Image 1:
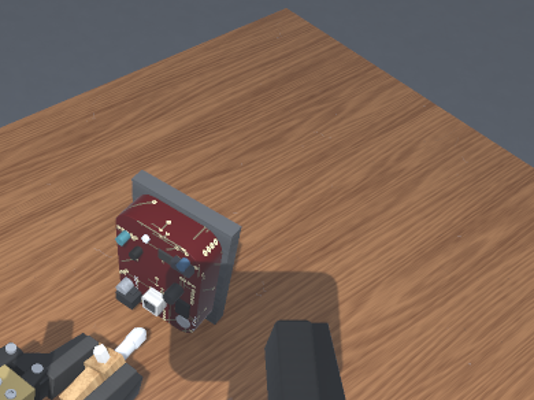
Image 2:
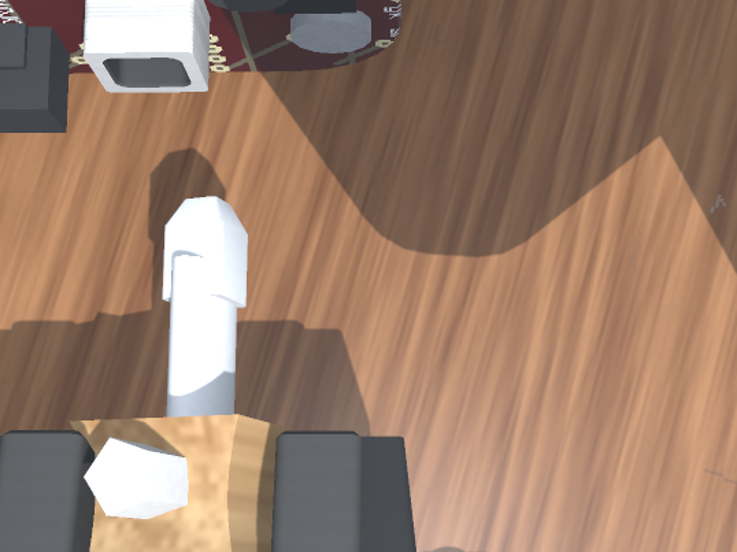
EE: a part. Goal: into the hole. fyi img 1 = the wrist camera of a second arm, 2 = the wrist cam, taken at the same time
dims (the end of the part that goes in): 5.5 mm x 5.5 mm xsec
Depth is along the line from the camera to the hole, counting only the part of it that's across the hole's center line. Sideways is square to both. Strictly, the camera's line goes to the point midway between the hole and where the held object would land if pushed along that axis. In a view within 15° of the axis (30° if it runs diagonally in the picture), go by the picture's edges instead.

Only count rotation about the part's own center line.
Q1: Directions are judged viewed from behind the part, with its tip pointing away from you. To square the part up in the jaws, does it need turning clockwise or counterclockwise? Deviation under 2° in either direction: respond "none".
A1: Clockwise
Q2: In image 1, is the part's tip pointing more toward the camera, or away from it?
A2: Away
